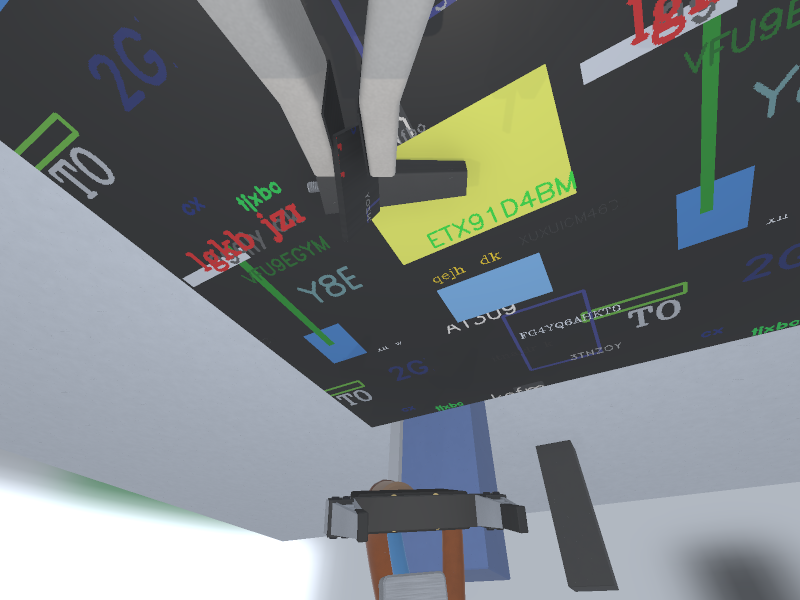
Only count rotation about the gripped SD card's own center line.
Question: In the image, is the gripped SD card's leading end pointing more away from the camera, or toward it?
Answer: away

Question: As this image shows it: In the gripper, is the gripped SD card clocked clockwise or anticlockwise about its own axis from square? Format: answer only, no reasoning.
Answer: clockwise

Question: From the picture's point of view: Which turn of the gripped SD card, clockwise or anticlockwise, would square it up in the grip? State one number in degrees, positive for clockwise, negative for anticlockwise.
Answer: -21

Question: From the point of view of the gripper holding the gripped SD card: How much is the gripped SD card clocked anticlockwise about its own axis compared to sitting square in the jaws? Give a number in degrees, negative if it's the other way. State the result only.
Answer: -21

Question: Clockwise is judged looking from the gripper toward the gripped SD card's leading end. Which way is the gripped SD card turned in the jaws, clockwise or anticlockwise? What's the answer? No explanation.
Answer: clockwise
